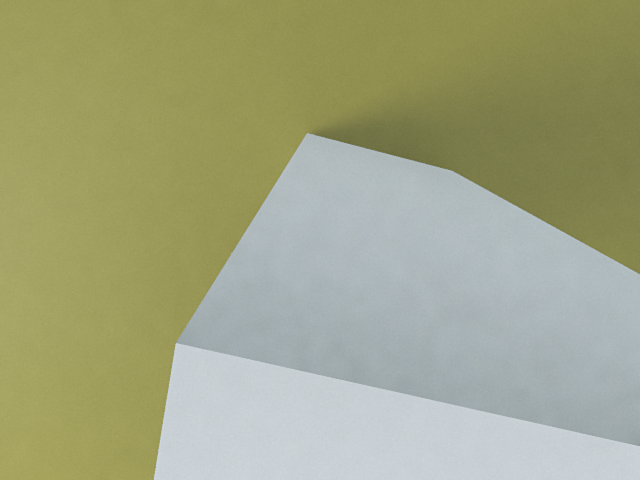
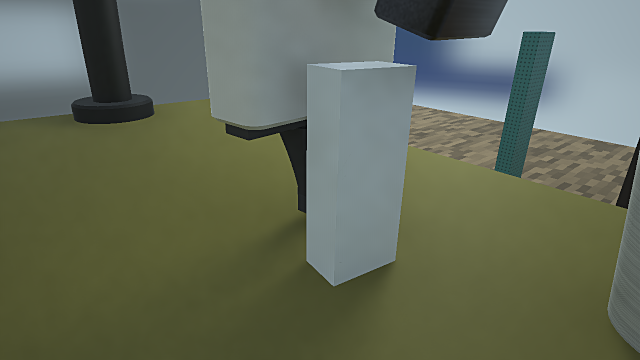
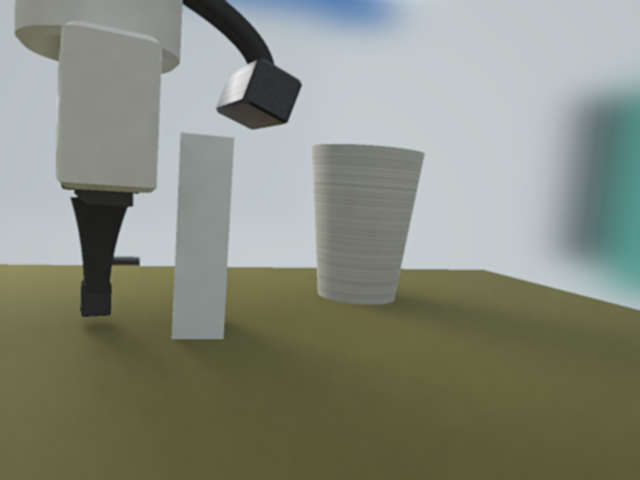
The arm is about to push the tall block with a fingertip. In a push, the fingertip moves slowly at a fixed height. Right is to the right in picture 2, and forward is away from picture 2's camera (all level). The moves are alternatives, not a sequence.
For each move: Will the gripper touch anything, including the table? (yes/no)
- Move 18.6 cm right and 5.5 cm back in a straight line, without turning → yes
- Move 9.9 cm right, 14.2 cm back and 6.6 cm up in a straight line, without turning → yes
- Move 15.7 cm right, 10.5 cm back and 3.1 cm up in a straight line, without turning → yes
